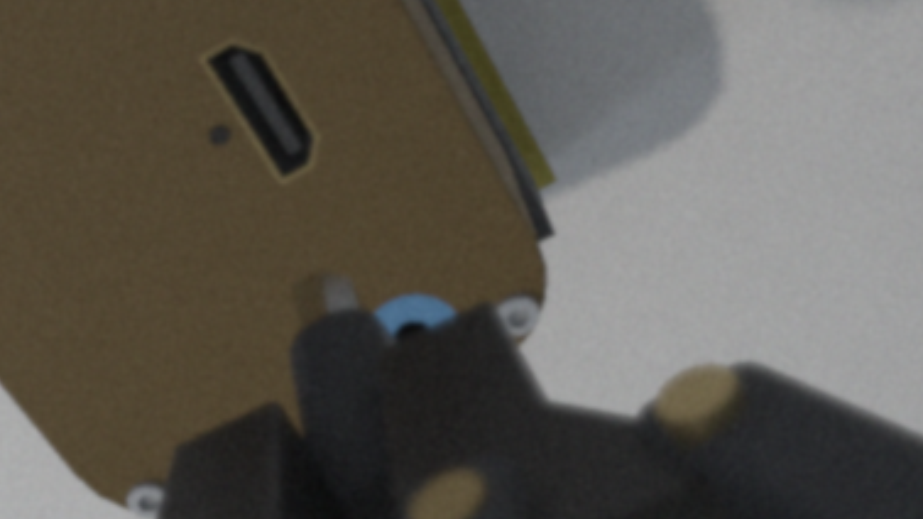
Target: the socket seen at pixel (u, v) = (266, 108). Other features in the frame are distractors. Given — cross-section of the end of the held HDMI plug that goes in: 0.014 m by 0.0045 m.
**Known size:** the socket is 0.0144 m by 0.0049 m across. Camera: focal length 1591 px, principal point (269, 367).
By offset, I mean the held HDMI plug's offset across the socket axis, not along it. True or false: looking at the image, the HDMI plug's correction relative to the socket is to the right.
False

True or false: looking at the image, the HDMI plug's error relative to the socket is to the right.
True

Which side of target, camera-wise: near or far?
Far.

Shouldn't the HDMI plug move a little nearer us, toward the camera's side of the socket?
Yes

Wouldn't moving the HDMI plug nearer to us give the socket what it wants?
Yes

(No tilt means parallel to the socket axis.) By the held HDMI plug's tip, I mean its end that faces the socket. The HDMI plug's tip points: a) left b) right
a

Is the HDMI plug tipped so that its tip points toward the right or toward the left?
Its tip points toward the left.
